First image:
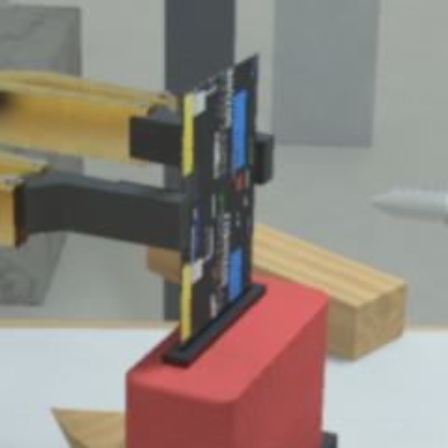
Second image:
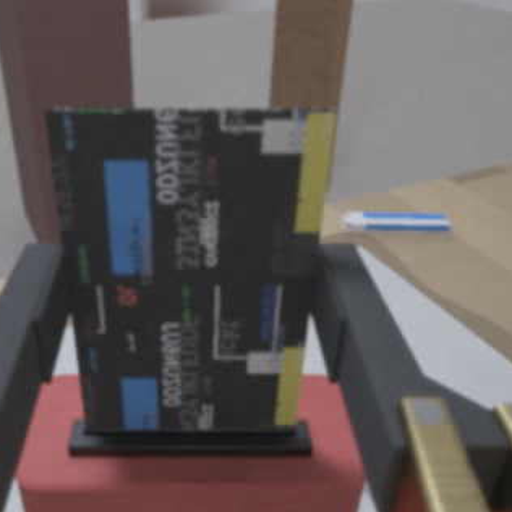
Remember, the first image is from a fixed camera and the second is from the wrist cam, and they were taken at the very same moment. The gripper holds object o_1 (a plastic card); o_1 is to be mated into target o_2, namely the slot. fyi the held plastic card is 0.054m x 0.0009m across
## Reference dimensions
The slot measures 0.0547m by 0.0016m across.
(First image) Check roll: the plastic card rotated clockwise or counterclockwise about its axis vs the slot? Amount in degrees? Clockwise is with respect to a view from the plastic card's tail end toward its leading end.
0 degrees
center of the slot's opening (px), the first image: (217, 316)
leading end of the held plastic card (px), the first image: (217, 312)
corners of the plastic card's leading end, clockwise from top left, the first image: (181, 343), (248, 282), (250, 283), (183, 344)
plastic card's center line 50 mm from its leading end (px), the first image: (220, 176)
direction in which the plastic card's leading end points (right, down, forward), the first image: [-0.08, 0.93, 0.35]
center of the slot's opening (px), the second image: (190, 432)
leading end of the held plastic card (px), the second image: (190, 427)
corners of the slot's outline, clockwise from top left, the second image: (88, 429), (292, 429), (293, 434), (87, 434)
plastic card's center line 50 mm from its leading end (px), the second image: (190, 268)
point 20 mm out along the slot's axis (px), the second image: (190, 376)
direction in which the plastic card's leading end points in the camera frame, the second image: [0.00, 0.86, 0.50]
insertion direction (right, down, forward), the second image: [0.00, 0.86, 0.51]
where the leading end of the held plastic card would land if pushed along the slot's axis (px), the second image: (190, 432)
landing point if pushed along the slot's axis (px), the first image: (217, 316)
